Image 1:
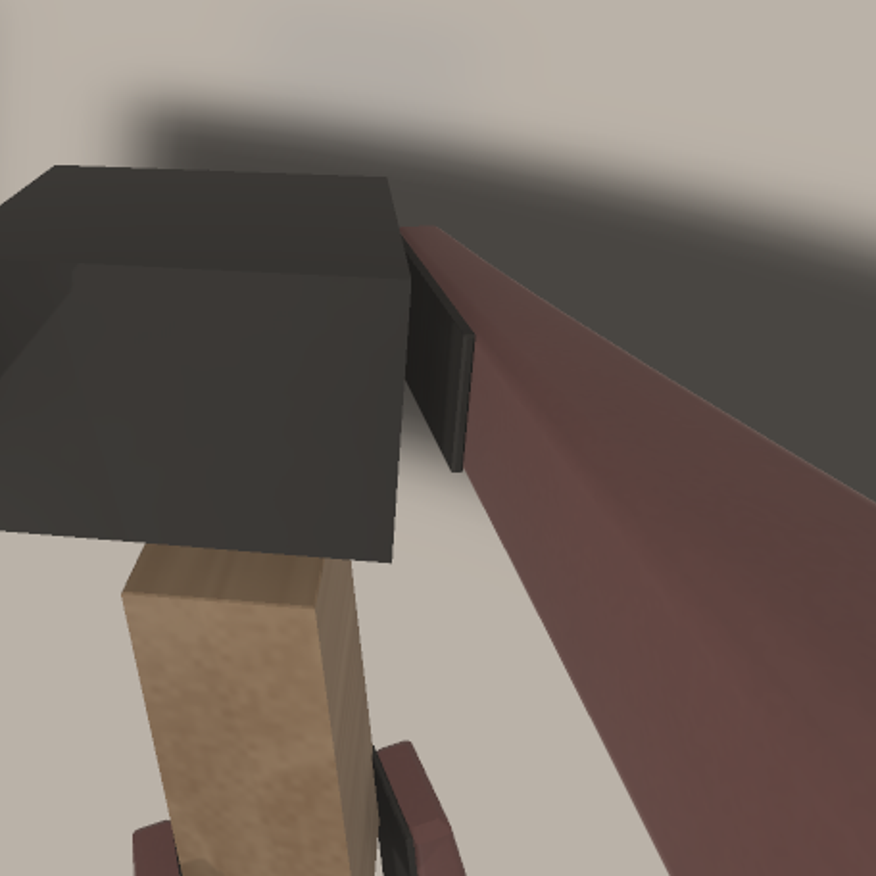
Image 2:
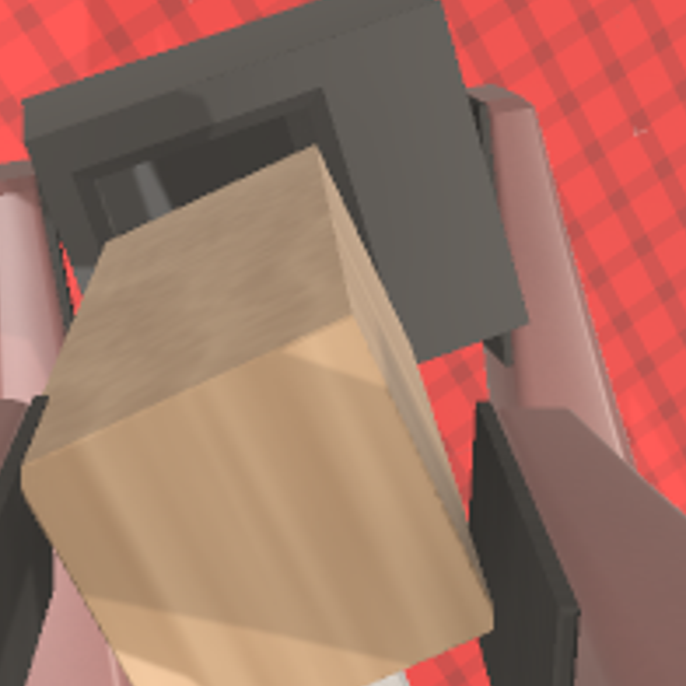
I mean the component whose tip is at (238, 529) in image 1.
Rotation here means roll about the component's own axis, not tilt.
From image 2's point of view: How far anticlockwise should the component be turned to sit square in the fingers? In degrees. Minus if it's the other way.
-27
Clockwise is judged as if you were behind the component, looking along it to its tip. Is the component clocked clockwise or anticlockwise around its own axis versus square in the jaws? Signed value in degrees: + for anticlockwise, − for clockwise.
27
